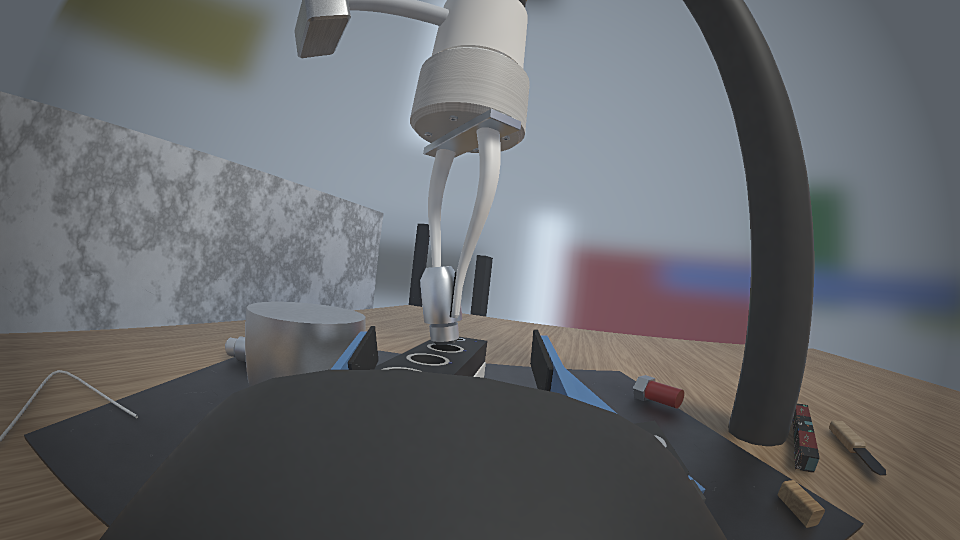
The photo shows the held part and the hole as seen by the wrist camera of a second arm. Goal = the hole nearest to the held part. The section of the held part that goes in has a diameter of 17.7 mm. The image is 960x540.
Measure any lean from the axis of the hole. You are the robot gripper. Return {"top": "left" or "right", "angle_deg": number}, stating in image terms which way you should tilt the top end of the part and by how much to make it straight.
{"top": "right", "angle_deg": 11}
